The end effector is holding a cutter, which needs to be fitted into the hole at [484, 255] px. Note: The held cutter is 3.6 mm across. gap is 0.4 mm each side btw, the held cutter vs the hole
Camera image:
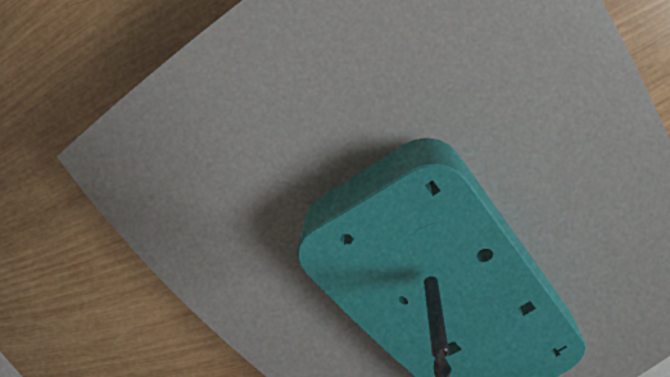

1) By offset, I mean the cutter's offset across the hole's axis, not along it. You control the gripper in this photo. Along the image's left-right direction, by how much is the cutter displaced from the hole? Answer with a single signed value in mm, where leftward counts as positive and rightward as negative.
+14.7 mm

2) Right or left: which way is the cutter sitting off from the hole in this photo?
left

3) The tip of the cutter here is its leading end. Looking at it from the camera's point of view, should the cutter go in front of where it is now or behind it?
front

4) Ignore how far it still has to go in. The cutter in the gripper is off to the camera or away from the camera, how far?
Away from the camera, 1.1 mm.

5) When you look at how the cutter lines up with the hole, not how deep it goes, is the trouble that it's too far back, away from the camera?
Yes
